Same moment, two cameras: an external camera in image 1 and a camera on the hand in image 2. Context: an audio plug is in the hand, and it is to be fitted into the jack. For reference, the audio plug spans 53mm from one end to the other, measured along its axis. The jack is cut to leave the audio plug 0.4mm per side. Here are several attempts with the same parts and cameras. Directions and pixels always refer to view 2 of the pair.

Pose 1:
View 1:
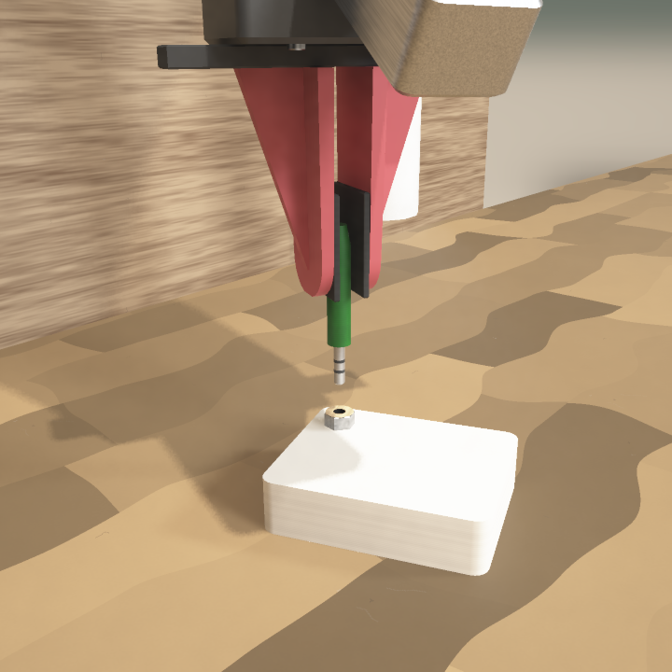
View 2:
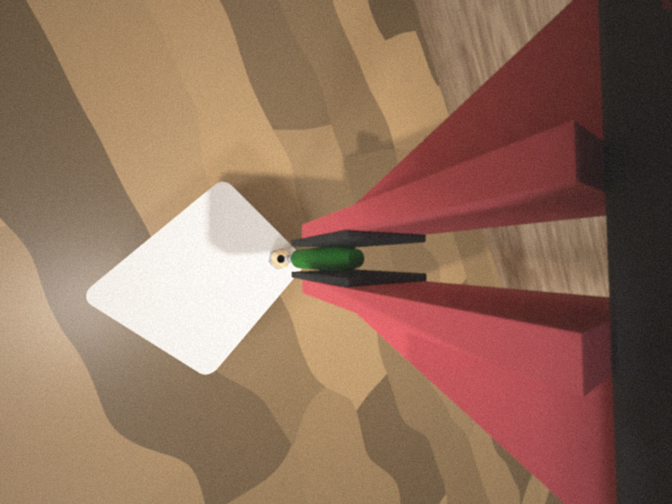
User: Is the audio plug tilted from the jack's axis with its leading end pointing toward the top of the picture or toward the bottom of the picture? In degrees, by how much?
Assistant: 0°
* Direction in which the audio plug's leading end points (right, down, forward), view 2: [-0.50, 0.03, 0.86]

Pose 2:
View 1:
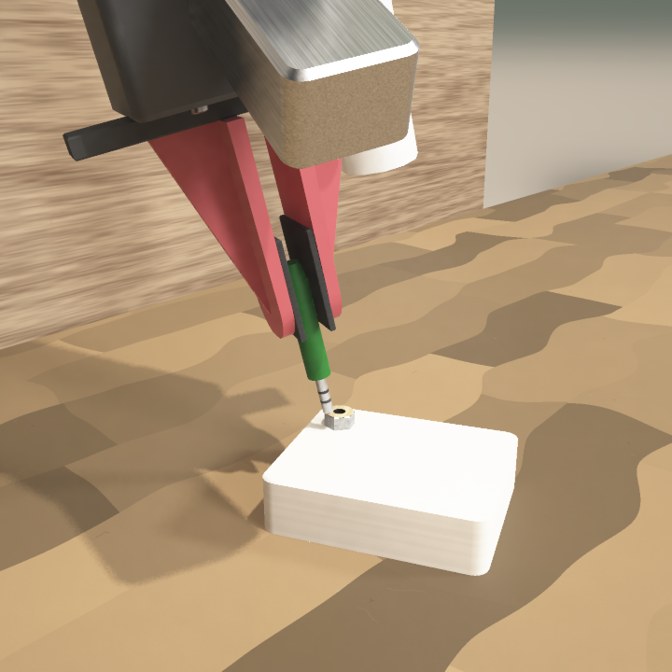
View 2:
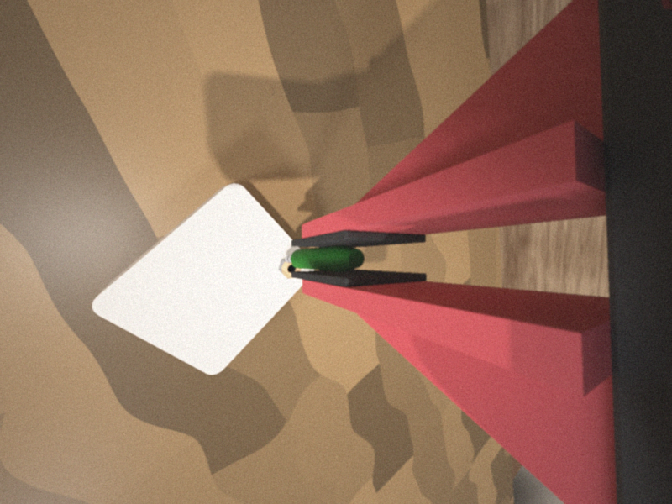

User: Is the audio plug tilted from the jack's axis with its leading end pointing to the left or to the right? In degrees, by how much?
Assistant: Left, 1°
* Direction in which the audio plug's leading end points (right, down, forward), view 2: [-0.50, 0.03, 0.86]

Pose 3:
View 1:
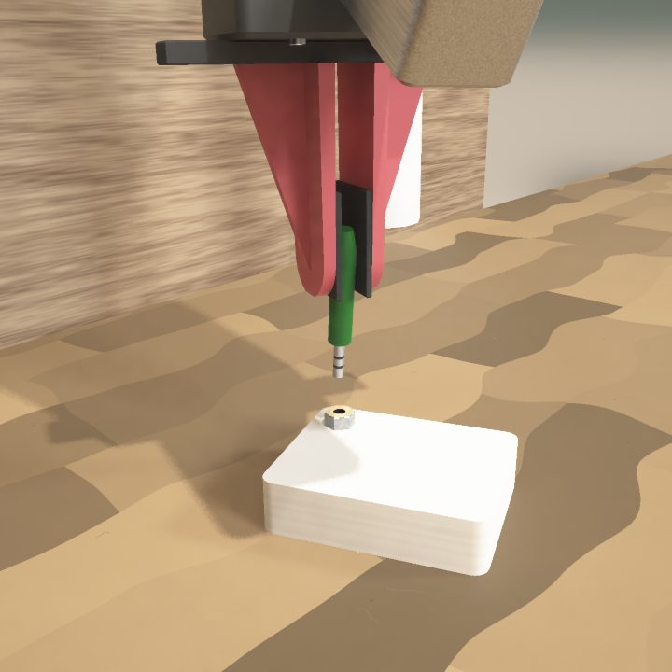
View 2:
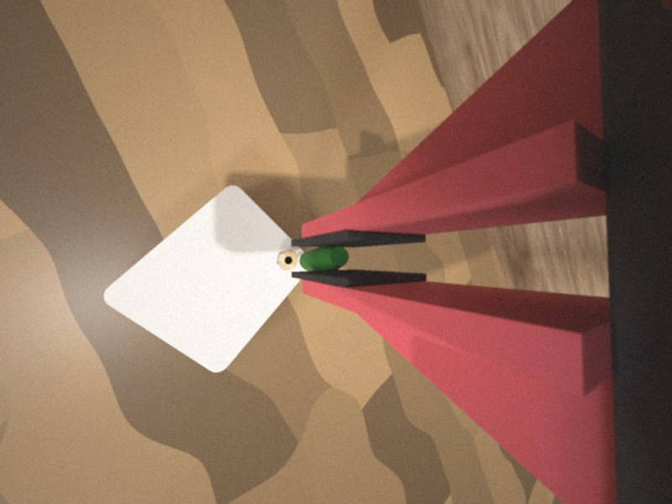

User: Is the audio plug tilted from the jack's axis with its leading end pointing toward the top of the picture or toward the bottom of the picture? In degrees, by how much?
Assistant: Down, 2°
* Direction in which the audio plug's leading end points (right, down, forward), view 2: [-0.31, 0.06, 0.95]
